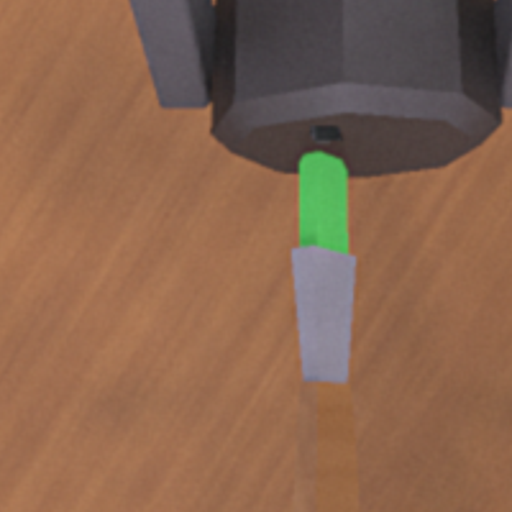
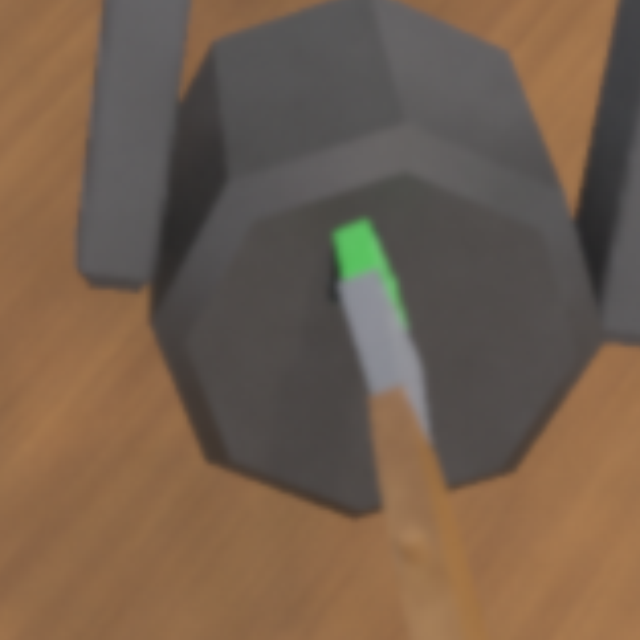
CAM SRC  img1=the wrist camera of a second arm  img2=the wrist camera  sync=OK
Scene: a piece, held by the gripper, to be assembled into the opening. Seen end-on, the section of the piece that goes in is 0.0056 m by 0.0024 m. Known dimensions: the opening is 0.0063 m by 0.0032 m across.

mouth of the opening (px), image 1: (325, 133)
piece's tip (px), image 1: (323, 157)
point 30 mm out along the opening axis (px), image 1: (328, 418)
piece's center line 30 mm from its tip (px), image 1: (326, 456)
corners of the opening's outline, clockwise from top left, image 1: (308, 126), (337, 125), (342, 140), (314, 141)
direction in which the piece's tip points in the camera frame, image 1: [-0.02, -0.93, 0.36]
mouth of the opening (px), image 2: (353, 267)
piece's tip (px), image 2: (363, 251)
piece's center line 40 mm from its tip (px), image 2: (440, 593)
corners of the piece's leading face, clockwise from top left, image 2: (338, 231), (364, 220), (387, 271), (361, 281)
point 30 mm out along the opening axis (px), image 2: (401, 502)
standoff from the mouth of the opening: 4 mm
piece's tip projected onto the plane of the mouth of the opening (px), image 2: (358, 227)
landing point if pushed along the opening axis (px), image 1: (323, 125)
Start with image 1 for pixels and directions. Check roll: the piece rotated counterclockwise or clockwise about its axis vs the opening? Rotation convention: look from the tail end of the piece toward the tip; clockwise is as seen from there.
counterclockwise
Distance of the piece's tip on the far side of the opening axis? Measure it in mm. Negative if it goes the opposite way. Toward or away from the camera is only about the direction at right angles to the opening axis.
-3
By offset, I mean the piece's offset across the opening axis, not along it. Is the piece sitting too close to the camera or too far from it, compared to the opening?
Too close
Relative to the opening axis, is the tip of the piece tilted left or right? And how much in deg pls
0°
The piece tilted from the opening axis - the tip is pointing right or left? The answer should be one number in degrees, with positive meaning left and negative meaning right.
0
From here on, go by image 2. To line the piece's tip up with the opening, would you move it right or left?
left
